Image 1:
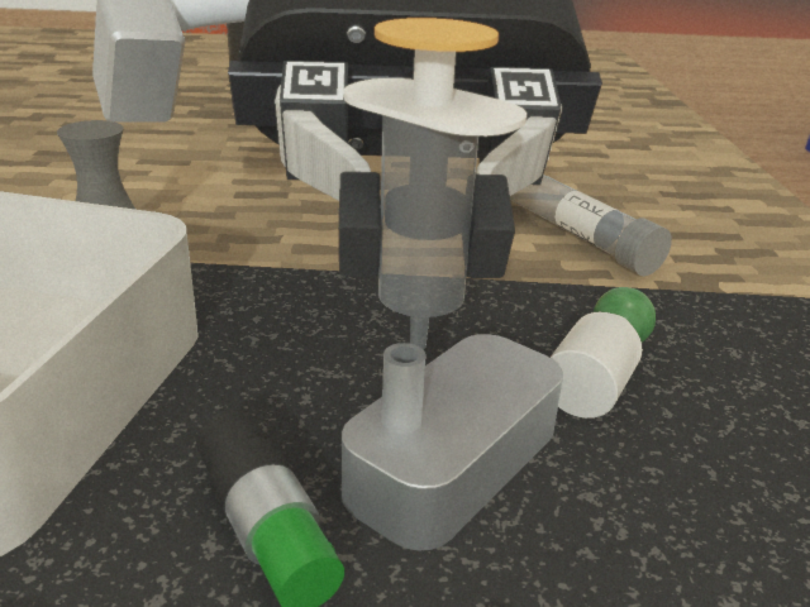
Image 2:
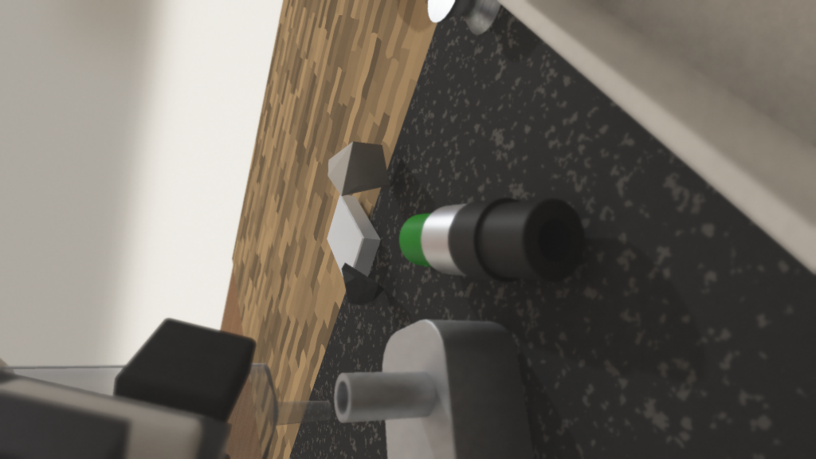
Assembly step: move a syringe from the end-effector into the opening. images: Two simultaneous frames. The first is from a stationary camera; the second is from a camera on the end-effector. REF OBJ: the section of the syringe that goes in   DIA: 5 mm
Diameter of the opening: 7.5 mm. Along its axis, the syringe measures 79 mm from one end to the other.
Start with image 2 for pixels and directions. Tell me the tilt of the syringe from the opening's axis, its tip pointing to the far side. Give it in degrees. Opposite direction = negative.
0
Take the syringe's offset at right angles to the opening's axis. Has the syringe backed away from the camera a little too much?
Yes
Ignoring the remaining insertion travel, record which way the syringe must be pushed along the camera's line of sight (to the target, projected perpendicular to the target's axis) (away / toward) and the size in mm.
Toward, 2.2 mm
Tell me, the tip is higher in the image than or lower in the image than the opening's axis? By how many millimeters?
2.7 mm lower
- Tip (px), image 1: (418, 345)
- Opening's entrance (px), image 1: (404, 354)
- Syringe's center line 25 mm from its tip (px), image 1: (423, 260)
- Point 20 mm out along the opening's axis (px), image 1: (407, 288)
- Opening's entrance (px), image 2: (342, 397)
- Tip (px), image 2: (328, 410)
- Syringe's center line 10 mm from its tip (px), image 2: (286, 412)
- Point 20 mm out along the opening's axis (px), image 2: (254, 401)
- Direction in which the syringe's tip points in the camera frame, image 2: [0.88, 0.11, 0.45]
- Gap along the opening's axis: 2.6 mm
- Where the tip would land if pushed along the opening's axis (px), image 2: (339, 409)
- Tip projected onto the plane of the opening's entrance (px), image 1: (417, 354)
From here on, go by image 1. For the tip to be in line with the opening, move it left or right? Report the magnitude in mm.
3.4 mm left
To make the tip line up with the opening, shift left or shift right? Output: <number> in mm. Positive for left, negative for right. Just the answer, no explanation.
3.4
